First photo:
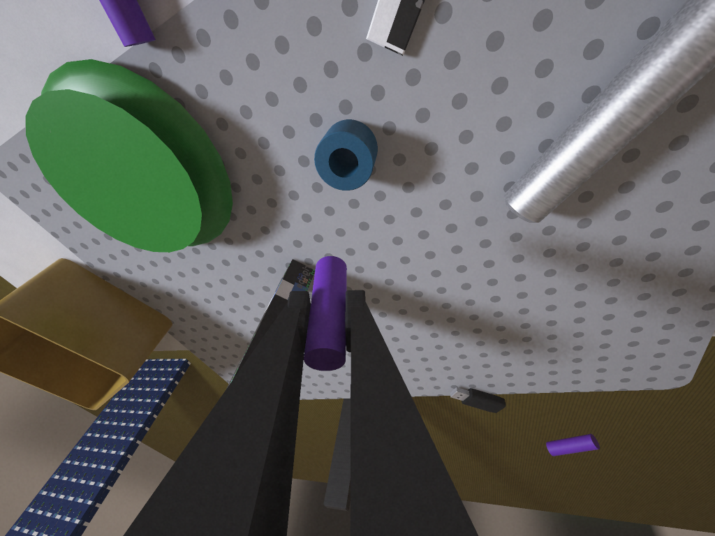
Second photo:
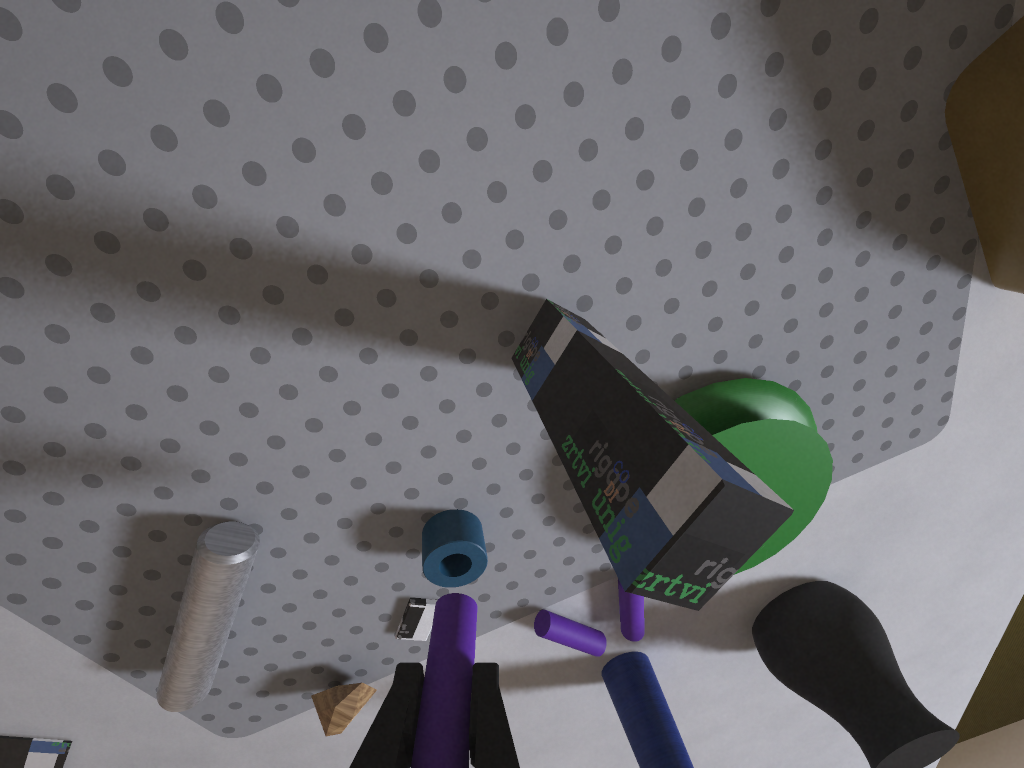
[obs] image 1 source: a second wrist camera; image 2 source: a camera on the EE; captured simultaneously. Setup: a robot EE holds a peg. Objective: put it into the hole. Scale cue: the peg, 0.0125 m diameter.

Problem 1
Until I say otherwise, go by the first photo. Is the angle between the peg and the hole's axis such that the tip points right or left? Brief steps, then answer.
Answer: Tip at [331, 267]
30 mm back along its center line: [326, 328]
If it were straight, that would be at [311, 327]
The difference has a component of 14.7 px right
At about 3.05 px/mm, that's 14.7 / 3.05 = 4.8 mm
Its tail end leans asin(4.8 / 30) = 9° that way, so its tip points left
So: Left

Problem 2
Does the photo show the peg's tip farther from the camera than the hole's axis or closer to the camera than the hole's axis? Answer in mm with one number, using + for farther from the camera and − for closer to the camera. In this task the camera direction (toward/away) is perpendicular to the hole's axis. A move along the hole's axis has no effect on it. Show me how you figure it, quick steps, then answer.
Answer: The first photo: tip at [331, 267], hole at [343, 163]
The second photo: tip at [456, 607], hole at [455, 565]
Let g be the gap along the axis, d the offset away from the first photo's camera, and s the offset to the right in the first photo
s ≈ 11.1 mm
In the first photo it looks 37.9 mm out along the axis: 0.42 g + 0.9 d - 0.09 s = 37.9
In the second photo it looks 11.3 mm out along the axis: 0.76 g - 0.6 d - 0.24 s = 11.3
Solving: g = 38.4 mm, d = 25.3 mm
So: 25.3

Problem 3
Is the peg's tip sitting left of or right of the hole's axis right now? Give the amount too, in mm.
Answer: Right, 11.1 mm

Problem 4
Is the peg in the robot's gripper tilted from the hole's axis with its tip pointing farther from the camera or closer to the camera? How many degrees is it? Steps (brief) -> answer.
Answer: Tip at [331, 267]
30 mm back along its center line: [326, 328]
If it were straight, that would be at [311, 327]
The difference has a component of 3.3 px closer to the camera
At about 1.81 px/mm, that's 3.3 / 1.81 = 1.8 mm
Its tail end leans asin(1.8 / 30) = 3° that way, so its tip points farther from the camera
So: Farther, 3°
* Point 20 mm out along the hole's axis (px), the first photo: [333, 183]
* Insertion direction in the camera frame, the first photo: [0.17, -0.65, 0.74]
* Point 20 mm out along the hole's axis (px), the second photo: [459, 610]
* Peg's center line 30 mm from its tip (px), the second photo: [444, 725]
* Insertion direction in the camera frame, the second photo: [-0.17, -0.44, 0.88]
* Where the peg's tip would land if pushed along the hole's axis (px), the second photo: [448, 514]
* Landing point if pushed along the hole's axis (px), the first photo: [348, 217]

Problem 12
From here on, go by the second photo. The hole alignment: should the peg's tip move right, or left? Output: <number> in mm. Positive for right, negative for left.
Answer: 1.0

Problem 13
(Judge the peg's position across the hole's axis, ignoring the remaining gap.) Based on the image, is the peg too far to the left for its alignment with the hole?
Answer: Yes

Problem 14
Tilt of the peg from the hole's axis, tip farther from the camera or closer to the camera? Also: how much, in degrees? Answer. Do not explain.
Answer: 0°

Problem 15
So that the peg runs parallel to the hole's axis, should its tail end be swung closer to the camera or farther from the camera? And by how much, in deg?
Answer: 0°
